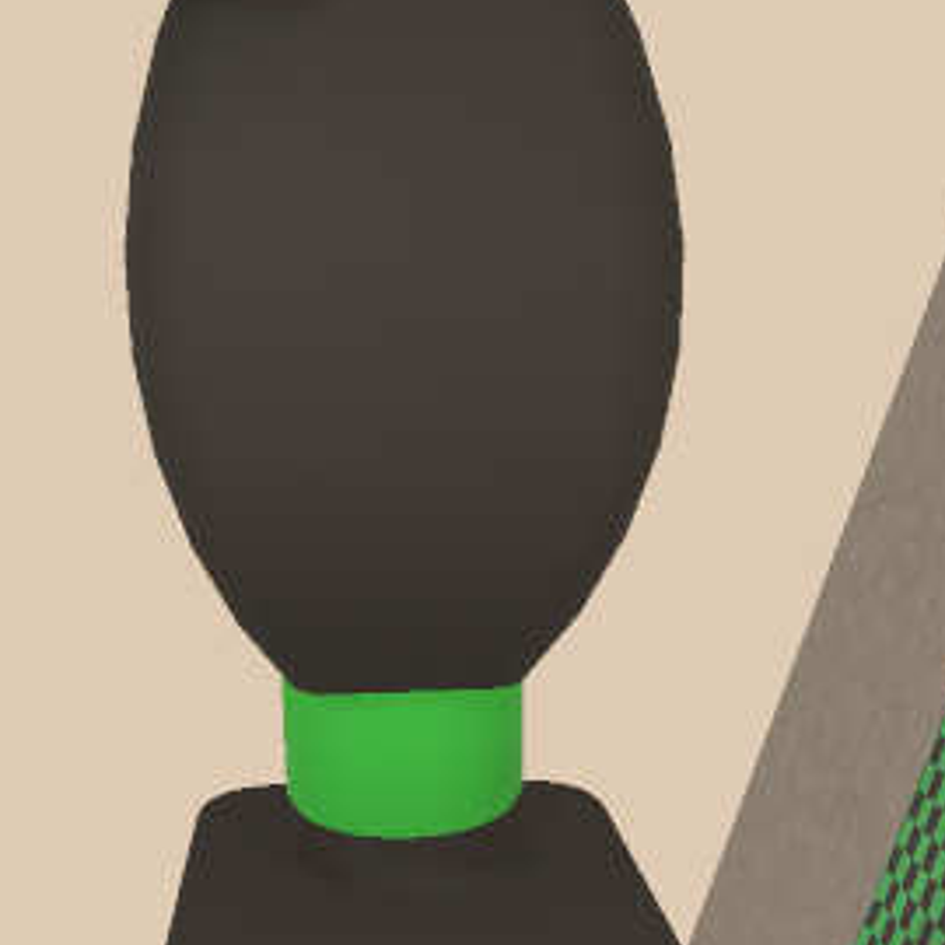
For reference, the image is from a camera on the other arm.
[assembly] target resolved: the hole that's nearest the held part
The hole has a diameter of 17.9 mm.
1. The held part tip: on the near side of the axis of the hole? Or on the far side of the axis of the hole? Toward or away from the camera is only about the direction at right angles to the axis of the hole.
Far side
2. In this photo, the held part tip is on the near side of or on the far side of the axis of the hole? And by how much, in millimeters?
Far side, 2.7 mm
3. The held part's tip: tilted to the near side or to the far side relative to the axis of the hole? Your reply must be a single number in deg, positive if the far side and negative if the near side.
3
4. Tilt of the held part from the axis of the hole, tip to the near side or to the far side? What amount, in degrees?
Far side, 3 degrees
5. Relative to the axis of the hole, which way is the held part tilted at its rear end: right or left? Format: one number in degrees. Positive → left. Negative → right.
1
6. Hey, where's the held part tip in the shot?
(404, 792)
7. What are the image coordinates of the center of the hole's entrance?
(413, 846)
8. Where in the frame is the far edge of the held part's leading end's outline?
(405, 753)
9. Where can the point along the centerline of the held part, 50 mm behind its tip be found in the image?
(388, 69)
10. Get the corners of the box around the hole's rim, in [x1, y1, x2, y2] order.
[292, 806, 535, 892]
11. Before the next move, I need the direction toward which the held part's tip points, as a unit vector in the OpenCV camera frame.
[0.01, 0.95, 0.31]
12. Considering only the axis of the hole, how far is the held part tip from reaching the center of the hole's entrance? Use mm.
3.2 mm
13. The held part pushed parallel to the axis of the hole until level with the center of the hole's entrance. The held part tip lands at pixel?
(405, 833)
